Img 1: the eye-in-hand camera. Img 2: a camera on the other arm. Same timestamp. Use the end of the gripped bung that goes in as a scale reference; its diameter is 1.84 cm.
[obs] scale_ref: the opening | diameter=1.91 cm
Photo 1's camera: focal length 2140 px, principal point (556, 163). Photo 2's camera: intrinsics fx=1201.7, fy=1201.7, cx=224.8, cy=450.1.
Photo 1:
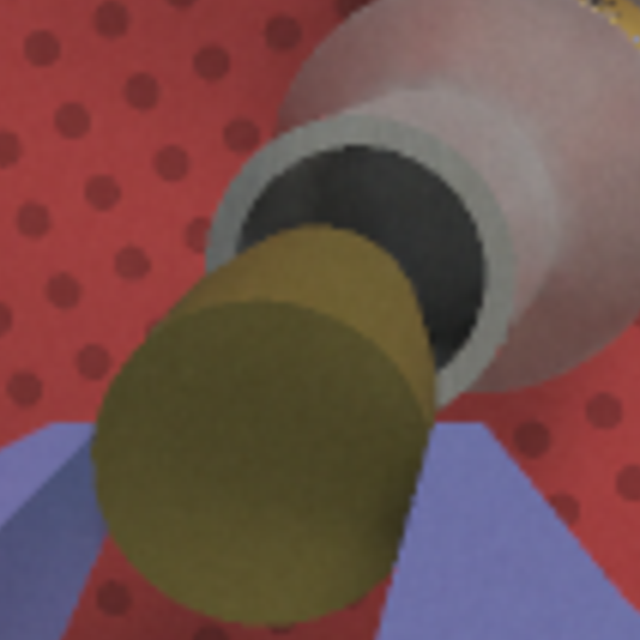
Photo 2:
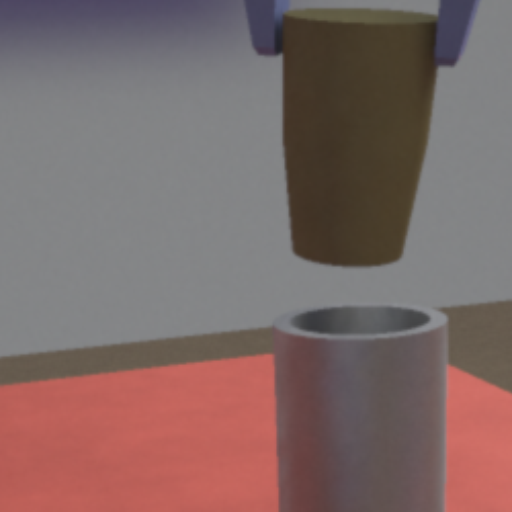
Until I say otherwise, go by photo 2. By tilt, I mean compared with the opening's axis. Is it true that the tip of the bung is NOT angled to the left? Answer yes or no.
no
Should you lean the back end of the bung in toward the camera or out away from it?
away
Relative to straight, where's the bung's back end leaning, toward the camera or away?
It's leaning toward the camera.
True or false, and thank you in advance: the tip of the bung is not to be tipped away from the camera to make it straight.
True
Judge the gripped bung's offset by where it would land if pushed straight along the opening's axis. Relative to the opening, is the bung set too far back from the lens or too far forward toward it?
Too far forward toward the lens, 2.2 mm.
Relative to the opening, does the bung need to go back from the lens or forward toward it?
Back from the lens, 2.2 mm.
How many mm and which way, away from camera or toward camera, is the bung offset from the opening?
2.2 mm toward the camera.
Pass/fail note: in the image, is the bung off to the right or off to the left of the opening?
Off to the left
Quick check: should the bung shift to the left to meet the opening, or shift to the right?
It should shift to the right.
